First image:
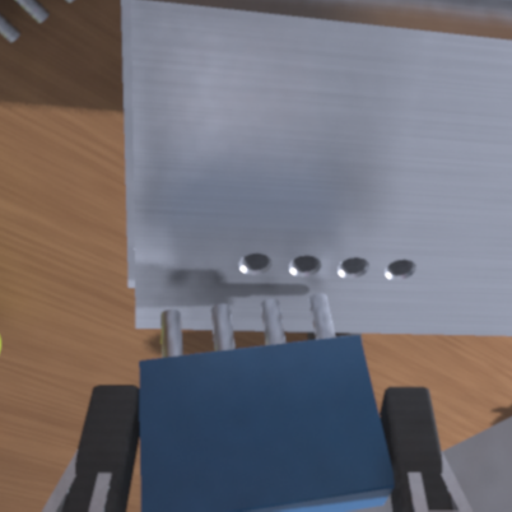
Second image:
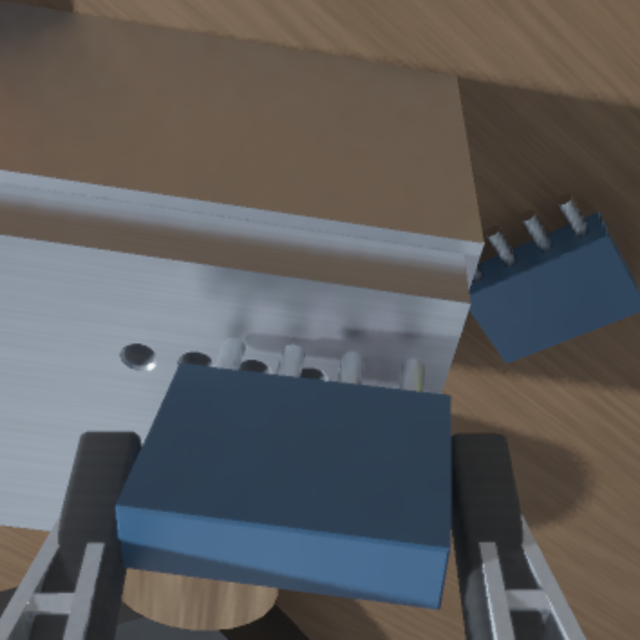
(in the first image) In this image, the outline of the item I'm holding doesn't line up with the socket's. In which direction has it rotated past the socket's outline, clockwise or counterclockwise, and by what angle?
Counterclockwise, 6°.
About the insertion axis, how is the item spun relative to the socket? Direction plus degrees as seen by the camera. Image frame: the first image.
CCW 6°
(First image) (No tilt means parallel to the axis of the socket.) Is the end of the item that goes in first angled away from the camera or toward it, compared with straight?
toward
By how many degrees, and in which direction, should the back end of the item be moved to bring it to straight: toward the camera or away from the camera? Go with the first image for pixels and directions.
7°, toward the camera
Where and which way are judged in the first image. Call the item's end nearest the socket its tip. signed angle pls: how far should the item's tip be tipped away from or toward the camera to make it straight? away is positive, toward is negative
+7°
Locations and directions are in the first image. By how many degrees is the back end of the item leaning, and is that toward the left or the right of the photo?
4°, toward the right.
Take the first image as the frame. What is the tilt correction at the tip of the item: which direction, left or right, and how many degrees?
Right, 4°
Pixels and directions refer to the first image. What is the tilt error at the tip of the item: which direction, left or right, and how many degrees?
Left, 4°
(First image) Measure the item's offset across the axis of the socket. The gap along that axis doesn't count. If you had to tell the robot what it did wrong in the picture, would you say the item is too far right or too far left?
I'd say it's too far left.
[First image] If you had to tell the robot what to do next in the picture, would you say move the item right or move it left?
I'd say move it right.
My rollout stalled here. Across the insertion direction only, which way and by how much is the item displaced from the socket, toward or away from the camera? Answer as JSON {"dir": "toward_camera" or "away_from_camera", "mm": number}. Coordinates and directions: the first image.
{"dir": "away_from_camera", "mm": 5}
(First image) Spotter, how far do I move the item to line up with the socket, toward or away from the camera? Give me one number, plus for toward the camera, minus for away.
+5 mm
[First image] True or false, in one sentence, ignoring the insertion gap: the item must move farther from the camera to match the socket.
False, it must not move farther from the camera.
